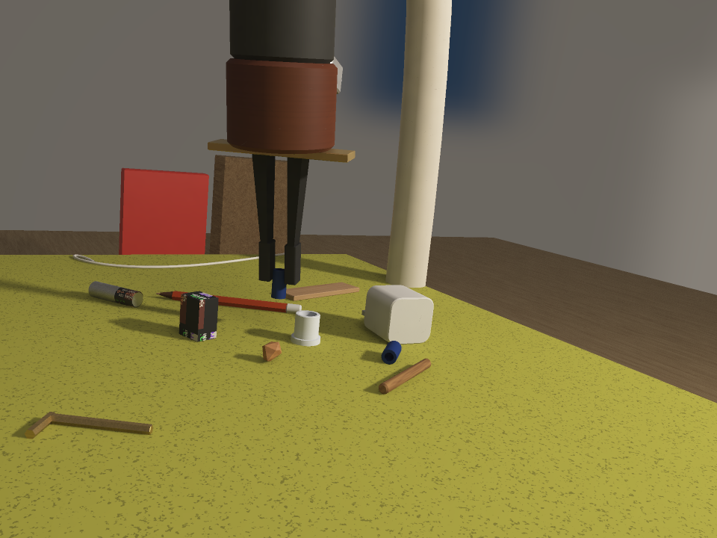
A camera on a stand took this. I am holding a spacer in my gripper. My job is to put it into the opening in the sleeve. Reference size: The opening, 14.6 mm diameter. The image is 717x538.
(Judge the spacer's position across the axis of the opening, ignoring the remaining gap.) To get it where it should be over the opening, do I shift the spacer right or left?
right
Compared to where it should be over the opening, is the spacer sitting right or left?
left
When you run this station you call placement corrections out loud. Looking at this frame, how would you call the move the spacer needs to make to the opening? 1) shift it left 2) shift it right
2
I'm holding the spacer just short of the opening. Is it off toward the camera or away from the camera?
It's off away from the camera.
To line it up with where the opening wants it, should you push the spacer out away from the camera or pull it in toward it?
Pull in
